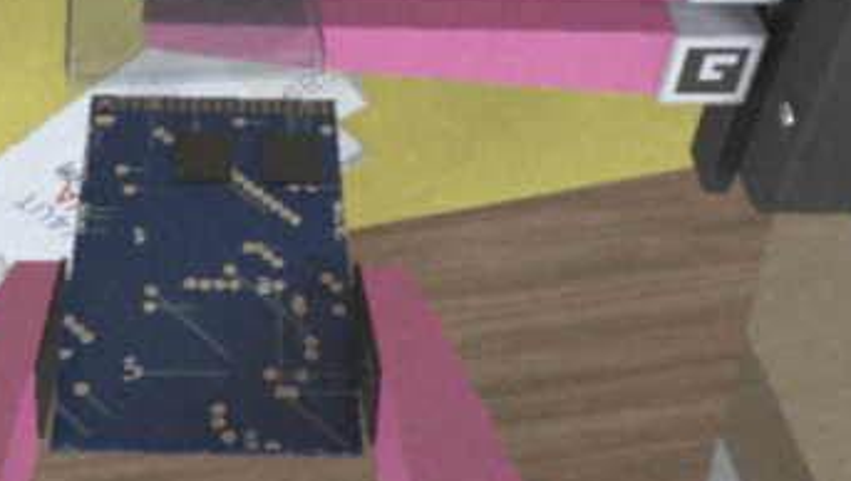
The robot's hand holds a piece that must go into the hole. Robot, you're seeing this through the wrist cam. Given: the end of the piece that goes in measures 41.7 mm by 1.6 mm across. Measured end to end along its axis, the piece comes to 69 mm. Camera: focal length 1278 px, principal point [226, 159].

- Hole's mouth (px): [196, 71]
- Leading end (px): [213, 99]
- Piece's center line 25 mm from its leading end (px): [211, 207]
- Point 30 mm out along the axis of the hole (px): [203, 194]
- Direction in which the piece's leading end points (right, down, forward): [0.01, -0.71, 0.70]
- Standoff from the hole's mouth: 10.9 mm
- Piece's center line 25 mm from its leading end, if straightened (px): [221, 207]
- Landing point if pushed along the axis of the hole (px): [210, 57]

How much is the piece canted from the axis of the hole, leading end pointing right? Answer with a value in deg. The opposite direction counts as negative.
4

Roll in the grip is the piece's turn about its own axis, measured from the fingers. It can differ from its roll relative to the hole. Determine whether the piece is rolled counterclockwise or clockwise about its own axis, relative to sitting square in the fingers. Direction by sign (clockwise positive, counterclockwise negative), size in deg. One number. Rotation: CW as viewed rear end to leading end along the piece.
0

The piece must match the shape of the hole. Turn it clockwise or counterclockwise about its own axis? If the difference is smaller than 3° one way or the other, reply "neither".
neither

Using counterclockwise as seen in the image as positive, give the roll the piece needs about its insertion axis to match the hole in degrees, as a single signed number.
2

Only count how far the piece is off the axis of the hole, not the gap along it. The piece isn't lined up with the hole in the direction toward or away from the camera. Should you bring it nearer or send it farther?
Farther

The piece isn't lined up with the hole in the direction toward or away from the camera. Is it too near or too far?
Too near

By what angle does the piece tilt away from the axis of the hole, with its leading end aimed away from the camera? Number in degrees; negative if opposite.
0
